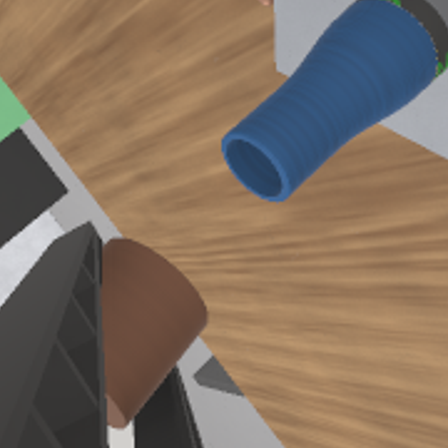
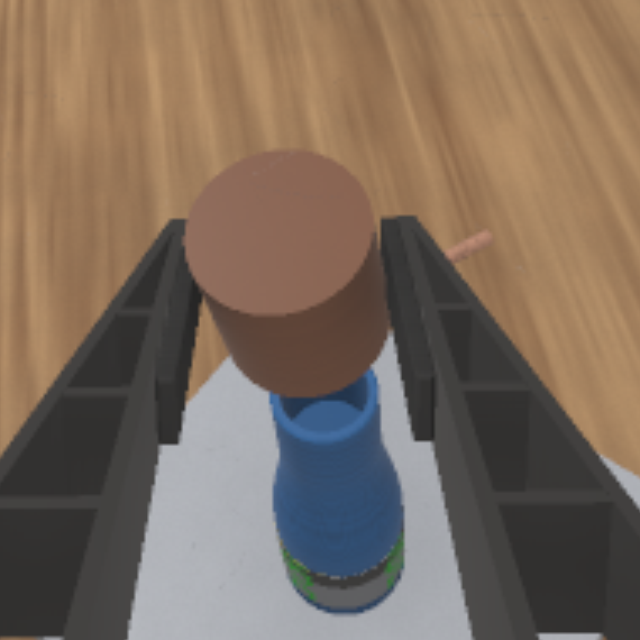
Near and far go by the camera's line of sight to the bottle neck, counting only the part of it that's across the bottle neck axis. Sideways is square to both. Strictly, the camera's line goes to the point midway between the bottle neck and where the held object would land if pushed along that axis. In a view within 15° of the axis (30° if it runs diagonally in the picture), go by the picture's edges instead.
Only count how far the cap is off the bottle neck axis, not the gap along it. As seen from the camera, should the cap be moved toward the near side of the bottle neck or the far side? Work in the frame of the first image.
far
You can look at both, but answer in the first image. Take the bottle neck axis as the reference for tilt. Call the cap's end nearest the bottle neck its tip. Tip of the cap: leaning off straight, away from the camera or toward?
Away
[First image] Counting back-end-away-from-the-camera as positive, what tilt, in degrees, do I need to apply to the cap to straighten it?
4 degrees
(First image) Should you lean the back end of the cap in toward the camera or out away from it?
away
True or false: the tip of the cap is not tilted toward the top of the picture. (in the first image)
False
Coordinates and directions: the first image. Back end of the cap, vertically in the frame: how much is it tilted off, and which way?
6°, down
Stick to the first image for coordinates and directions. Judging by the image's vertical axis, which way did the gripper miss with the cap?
Down
